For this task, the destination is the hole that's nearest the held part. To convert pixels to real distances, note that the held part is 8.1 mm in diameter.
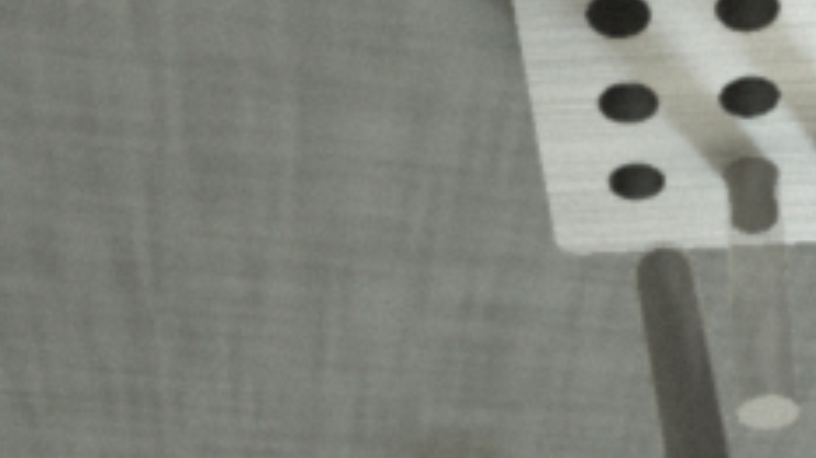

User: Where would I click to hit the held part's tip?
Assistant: (659, 247)
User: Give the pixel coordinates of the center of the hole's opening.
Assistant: (628, 103)
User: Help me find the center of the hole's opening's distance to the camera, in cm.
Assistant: 21.1 cm
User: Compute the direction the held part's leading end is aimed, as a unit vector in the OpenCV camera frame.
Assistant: [-0.18, -0.74, 0.65]
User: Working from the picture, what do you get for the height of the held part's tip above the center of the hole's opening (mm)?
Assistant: 28
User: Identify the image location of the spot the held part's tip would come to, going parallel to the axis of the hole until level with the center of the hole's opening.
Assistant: (656, 87)
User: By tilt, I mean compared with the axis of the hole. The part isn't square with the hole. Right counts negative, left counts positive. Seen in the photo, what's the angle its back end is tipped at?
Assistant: -7°
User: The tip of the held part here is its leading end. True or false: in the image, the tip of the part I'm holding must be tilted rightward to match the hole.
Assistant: True
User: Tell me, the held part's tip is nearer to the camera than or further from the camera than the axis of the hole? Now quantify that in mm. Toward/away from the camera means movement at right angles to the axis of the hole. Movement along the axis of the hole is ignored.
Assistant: 3 mm nearer
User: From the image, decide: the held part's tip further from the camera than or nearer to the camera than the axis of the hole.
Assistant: Nearer
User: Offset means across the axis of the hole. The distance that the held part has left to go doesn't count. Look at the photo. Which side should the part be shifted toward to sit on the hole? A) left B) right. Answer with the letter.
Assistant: A
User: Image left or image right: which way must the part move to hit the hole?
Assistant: Image left
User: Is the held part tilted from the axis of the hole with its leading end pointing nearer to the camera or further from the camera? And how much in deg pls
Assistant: 0 degrees
